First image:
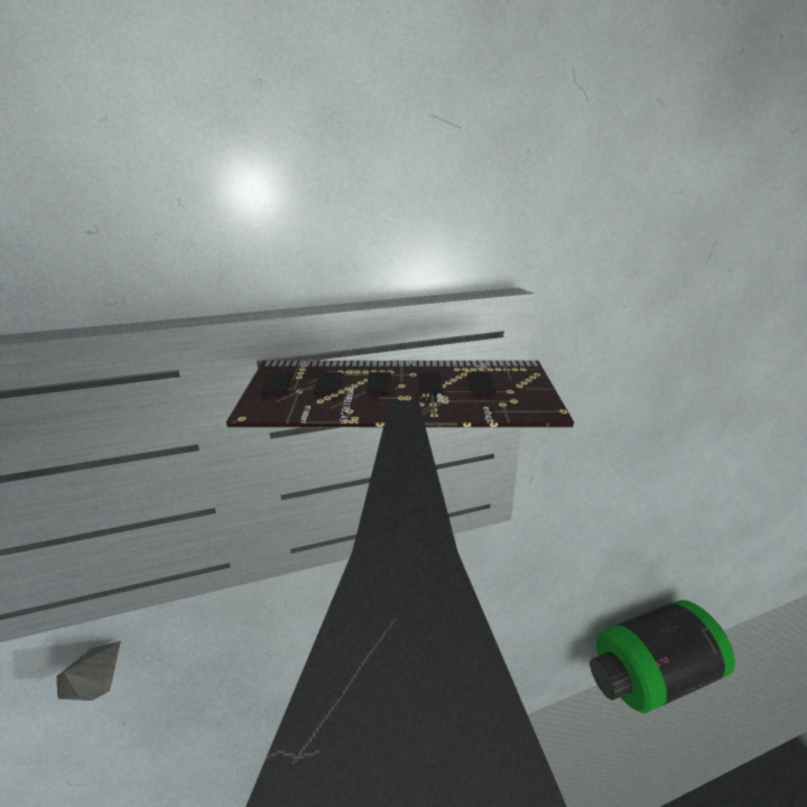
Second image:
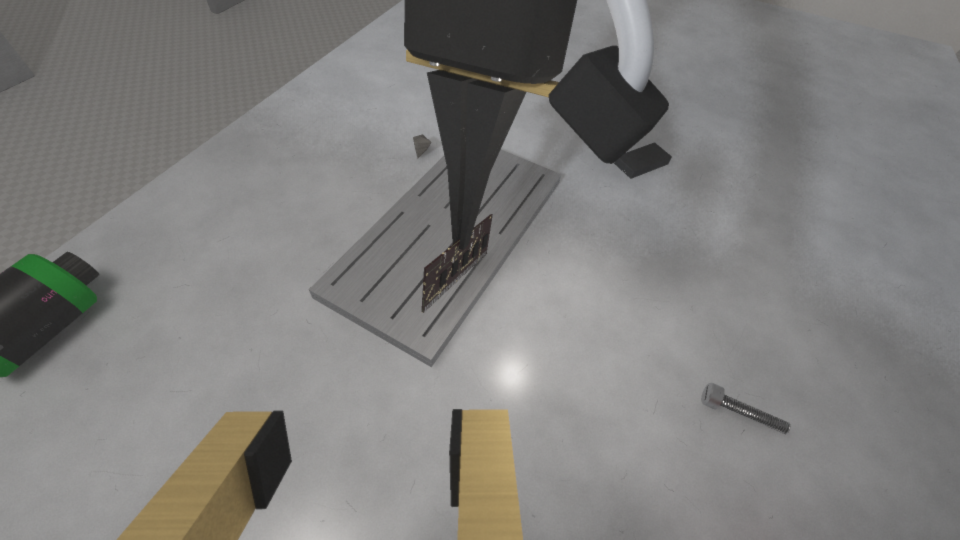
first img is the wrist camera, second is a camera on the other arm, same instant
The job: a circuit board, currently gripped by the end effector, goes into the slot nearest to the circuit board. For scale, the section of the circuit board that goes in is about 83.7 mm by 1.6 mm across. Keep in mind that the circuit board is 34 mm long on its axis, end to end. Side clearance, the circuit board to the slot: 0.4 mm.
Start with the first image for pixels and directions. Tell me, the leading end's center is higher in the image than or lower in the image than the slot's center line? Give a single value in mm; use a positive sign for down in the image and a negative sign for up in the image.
0.2
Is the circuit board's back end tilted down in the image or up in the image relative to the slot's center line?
down
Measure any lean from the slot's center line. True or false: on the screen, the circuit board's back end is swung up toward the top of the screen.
False
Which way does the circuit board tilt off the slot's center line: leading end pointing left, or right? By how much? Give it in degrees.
16.9° right
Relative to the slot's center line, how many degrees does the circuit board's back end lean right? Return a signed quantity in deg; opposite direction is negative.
-16.9
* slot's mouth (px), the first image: (389, 347)
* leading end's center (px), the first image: (400, 362)
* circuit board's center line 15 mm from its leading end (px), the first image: (400, 386)
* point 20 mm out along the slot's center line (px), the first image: (407, 368)
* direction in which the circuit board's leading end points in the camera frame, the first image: [0.00, -0.53, 0.85]
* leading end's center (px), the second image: (457, 280)
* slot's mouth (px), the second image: (457, 291)
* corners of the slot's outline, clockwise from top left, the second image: (483, 252), (486, 254), (425, 336), (422, 334)
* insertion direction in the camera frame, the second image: [-0.07, 0.60, 0.80]
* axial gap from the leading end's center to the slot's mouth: 13.6 mm
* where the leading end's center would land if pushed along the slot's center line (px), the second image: (456, 291)
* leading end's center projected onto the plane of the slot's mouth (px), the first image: (389, 348)
